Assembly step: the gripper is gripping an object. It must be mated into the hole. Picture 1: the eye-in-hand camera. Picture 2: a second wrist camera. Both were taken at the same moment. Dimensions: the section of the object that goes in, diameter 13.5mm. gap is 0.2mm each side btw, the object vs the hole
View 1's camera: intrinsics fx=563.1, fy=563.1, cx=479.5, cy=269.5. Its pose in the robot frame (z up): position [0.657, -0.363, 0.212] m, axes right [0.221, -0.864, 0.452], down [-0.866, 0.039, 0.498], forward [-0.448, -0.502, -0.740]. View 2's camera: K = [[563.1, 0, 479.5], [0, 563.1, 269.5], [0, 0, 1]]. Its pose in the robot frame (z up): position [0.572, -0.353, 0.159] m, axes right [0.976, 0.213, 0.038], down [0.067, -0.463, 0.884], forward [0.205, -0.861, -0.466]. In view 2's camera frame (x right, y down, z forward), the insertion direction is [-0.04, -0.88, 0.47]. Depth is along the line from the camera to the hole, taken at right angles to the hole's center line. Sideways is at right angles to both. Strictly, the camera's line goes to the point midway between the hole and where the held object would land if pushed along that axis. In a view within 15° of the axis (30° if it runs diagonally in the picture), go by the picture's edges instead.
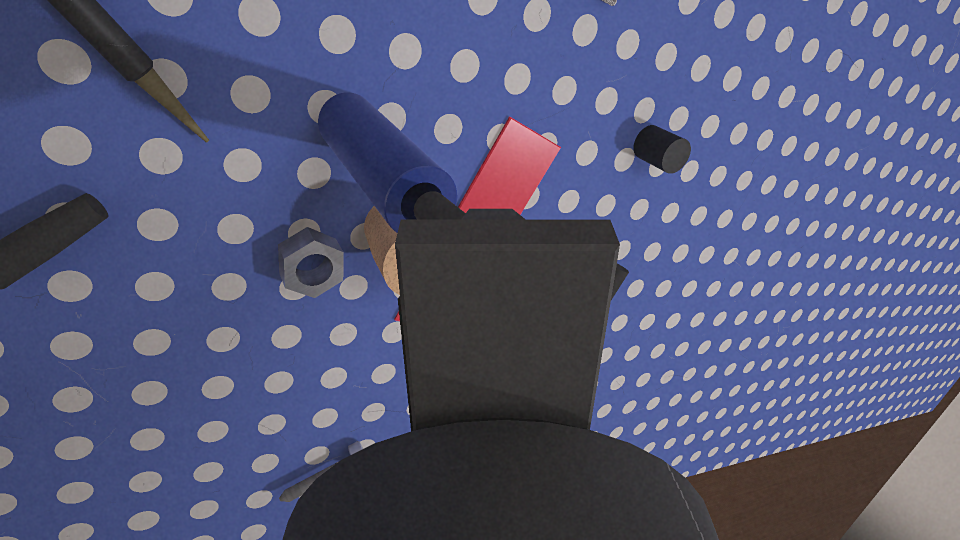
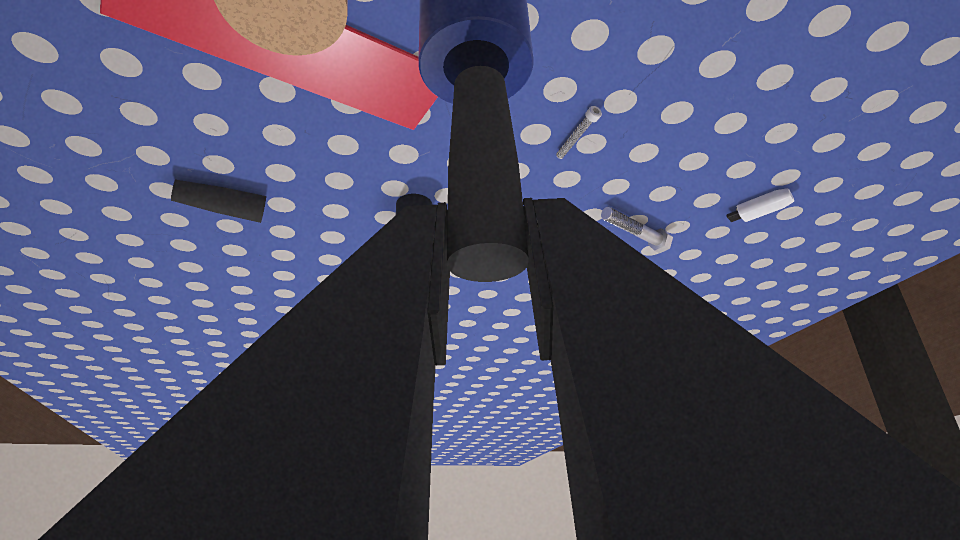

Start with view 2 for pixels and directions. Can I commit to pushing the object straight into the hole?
Not yet. Move the object 0.6 mm left and 0.8 mm closer to the camera. Then push it straight in.
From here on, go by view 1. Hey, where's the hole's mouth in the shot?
(422, 203)
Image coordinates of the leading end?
(430, 207)
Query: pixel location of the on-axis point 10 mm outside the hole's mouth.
(434, 217)
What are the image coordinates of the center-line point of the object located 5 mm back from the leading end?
(436, 214)
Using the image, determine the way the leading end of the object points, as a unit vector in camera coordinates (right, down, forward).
[-0.45, -0.50, 0.74]
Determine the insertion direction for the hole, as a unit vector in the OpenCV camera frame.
[-0.45, -0.50, 0.74]
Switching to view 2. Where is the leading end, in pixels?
(479, 85)
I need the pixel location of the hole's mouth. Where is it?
(476, 67)
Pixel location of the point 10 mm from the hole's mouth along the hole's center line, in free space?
(477, 102)
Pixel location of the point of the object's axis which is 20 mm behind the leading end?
(483, 161)
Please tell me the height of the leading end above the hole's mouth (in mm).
4.6
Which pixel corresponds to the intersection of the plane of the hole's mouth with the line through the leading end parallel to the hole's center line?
(478, 69)
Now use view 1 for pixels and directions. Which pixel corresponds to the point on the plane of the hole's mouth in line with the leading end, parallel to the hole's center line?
(424, 201)
